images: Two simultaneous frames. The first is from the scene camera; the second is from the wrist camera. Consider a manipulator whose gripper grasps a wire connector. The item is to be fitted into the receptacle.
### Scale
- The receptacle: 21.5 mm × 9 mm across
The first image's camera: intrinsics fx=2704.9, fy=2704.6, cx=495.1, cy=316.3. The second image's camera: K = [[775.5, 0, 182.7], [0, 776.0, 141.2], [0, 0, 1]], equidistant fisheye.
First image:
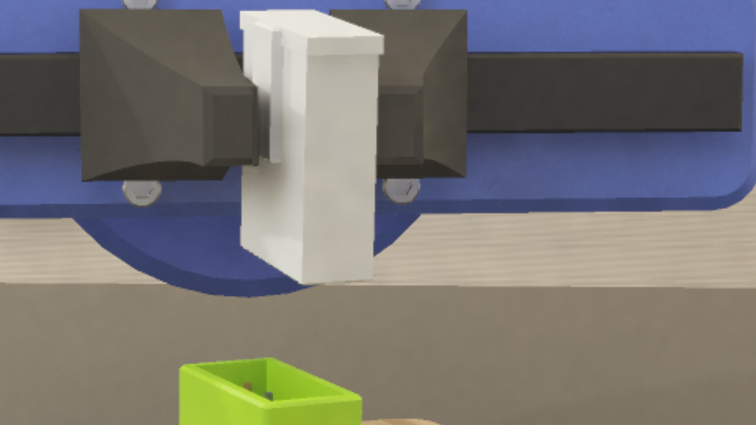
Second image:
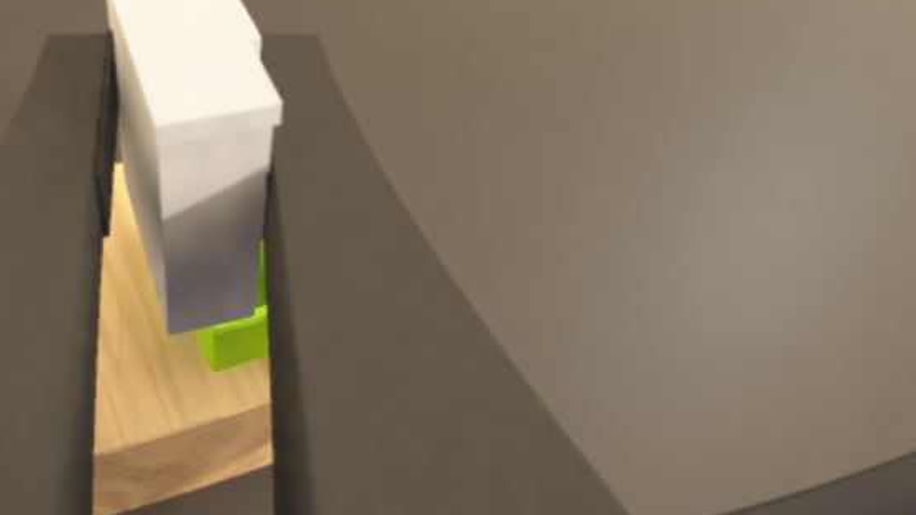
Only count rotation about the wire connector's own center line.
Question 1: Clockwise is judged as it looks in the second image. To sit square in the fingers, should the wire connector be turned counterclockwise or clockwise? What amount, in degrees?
Clockwise, 14°
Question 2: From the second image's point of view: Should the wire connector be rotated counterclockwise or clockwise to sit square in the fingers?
Clockwise
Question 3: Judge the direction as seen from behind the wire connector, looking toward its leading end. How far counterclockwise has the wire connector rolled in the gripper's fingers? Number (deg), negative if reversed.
14
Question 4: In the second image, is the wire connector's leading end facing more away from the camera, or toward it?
Away
